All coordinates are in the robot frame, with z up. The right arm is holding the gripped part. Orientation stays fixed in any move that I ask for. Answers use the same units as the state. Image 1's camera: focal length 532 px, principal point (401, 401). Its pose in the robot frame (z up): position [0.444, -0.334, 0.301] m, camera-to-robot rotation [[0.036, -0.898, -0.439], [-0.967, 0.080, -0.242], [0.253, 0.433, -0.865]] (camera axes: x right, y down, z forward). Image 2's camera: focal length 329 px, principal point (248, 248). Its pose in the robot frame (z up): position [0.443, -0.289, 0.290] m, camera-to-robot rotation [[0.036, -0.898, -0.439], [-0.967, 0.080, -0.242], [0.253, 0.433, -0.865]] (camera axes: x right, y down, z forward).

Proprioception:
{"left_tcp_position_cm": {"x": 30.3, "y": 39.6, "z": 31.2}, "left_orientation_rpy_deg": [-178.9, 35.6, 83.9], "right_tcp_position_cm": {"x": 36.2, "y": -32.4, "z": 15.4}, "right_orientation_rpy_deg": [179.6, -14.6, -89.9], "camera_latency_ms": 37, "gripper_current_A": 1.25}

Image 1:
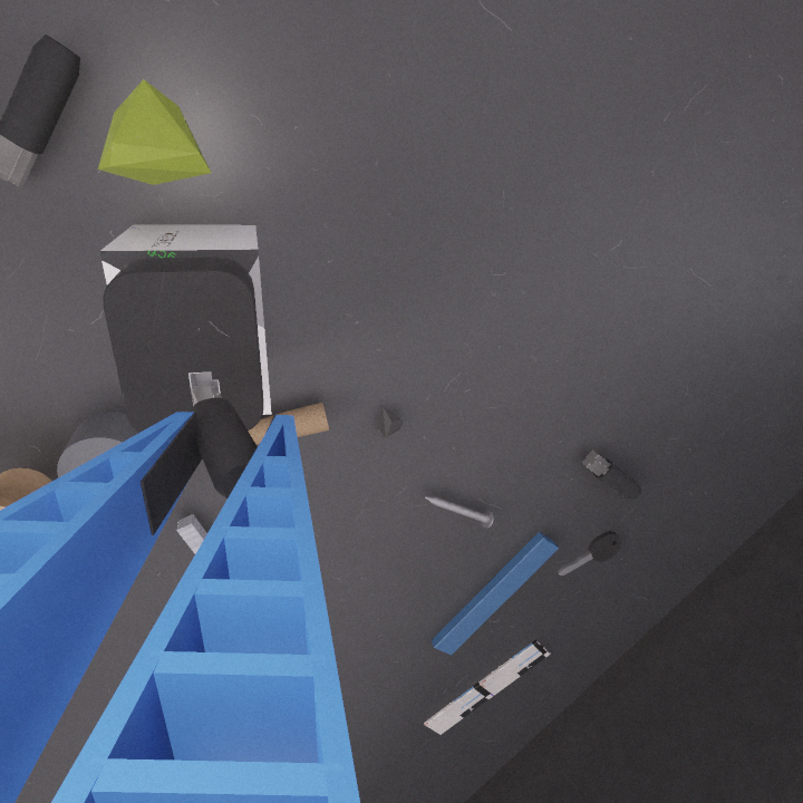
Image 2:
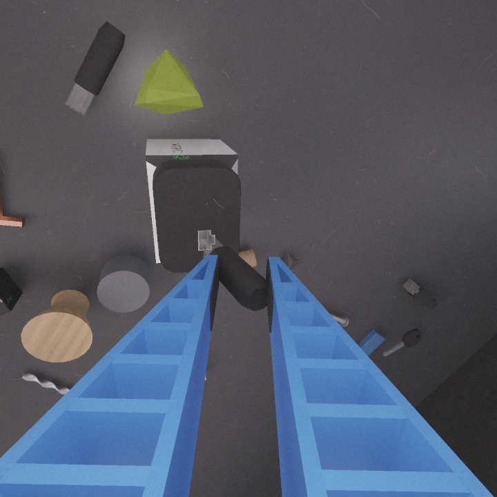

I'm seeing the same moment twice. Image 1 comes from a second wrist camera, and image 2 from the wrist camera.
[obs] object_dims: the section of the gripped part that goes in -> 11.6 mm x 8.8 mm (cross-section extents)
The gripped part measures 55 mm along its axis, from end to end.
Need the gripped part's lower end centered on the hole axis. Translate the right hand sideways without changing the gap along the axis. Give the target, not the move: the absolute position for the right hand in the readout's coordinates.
{"x": 36.2, "y": -32.3, "z": 15.4}

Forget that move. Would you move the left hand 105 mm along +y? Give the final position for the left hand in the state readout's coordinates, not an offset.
{"x": 30.3, "y": 50.1, "z": 31.2}
